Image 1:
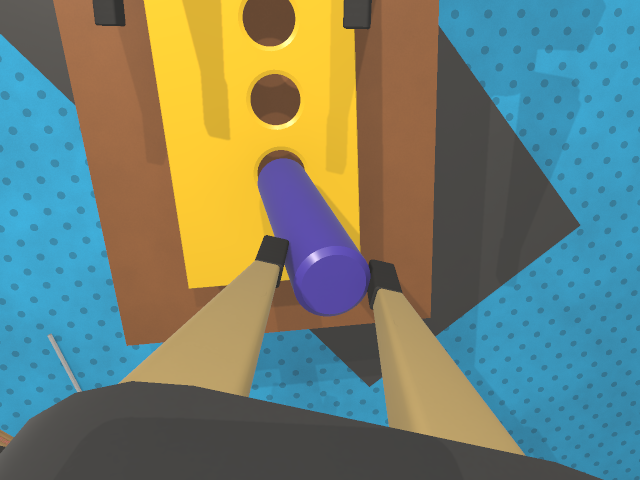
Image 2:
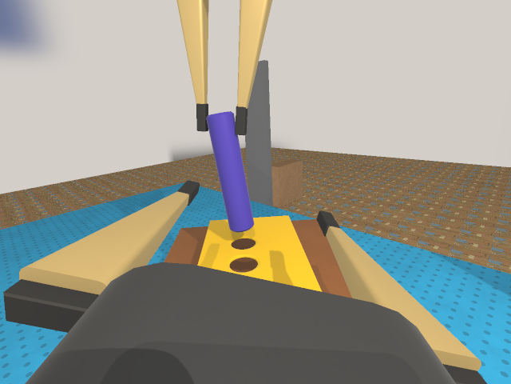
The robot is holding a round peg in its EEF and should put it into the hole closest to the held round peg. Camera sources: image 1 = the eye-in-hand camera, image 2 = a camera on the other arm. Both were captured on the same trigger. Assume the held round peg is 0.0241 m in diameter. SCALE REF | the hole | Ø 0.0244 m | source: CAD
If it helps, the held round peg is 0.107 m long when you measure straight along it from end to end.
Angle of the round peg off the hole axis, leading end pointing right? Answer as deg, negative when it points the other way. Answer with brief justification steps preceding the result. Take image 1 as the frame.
Leading end at (282, 181)
50 mm back along its center line: (300, 218)
If it were straight, that would be at (285, 214)
The difference has a component of 15.0 px right
At about 2.53 px/mm, that's 15.0 / 2.53 = 5.9 mm
Its rear end leans asin(5.9 / 50) = 7° that way, so its leading end points left
=> -7
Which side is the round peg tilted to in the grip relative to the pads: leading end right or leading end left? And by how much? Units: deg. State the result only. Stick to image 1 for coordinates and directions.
Left, 14 degrees
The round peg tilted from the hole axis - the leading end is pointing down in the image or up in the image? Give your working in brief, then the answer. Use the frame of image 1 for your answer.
Leading end at (282, 181)
50 mm back along its center line: (300, 218)
If it were straight, that would be at (285, 214)
The difference has a component of 5.0 px down in the image
At about 2.4 px/mm, that's 5.0 / 2.4 = 2.1 mm
Its rear end leans asin(2.1 / 50) = 2° that way, so its leading end points up in the image
=> Up
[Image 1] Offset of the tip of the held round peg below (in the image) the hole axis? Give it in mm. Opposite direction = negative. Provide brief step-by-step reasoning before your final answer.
Leading end at (282, 181), hole at (281, 174)
Gap along the axis ≈ 15.8 mm
Pushed straight in, it lands at (281, 173)
Its miss has a component of 0.1 px up in the image
Scale that way ≈ 1.92 px/mm
Offset = 0.1 / 1.92 = 0.1 mm
=> -0.1
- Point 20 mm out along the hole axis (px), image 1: (282, 184)
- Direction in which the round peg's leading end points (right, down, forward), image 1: [-0.21, -0.39, 0.90]
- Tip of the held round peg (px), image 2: (242, 227)
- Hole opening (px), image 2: (243, 242)
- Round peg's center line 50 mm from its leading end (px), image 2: (232, 177)
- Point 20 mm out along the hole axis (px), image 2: (242, 223)
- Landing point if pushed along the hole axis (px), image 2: (243, 242)
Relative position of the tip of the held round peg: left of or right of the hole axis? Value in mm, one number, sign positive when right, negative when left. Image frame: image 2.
0.0
